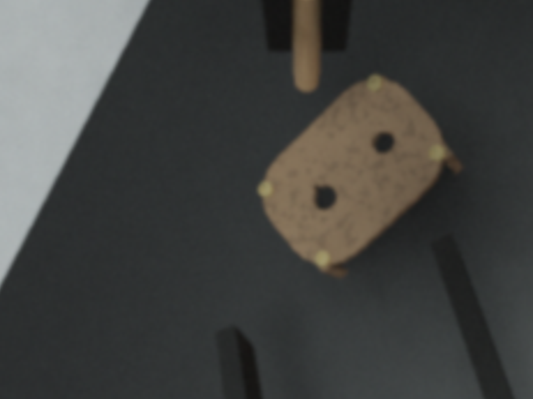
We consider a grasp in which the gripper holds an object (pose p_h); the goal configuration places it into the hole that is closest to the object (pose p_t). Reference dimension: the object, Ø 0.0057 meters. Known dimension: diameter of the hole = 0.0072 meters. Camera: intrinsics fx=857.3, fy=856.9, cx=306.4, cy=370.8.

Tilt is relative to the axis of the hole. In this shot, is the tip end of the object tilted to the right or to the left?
It's tilted to the left.
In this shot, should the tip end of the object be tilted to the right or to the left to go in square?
It should be tilted to the right.
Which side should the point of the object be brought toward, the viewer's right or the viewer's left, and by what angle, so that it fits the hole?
The viewer's right, 20°
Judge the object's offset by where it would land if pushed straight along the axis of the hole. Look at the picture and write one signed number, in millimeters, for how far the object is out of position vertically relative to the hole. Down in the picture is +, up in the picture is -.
+3.4 mm
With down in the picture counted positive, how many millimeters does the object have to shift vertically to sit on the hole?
-3.4 mm
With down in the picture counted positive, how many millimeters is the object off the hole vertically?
3.4 mm
